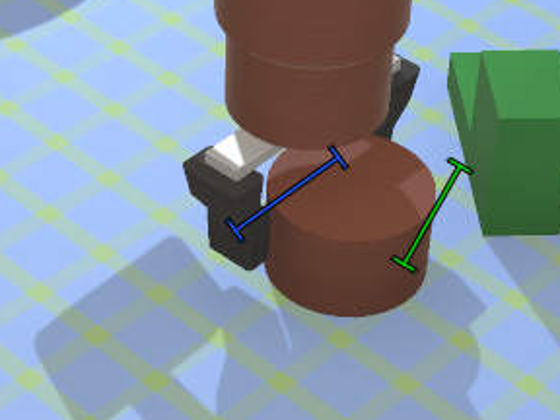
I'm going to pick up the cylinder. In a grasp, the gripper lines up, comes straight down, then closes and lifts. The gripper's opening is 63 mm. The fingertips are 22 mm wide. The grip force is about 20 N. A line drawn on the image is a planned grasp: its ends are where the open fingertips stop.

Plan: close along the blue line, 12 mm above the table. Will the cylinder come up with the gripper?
No.
